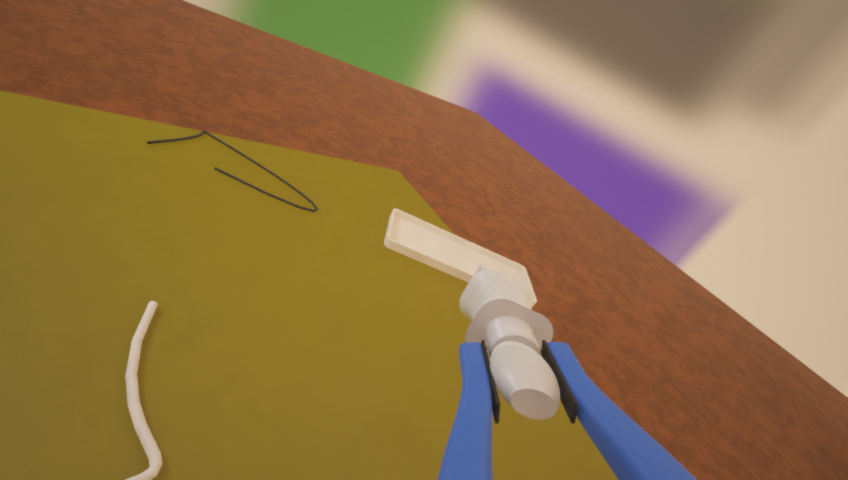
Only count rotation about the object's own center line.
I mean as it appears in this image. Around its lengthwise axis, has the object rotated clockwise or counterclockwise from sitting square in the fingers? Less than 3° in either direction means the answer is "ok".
clockwise
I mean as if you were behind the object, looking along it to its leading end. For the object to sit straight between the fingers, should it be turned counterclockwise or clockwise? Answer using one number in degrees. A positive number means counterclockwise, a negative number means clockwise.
+26.8
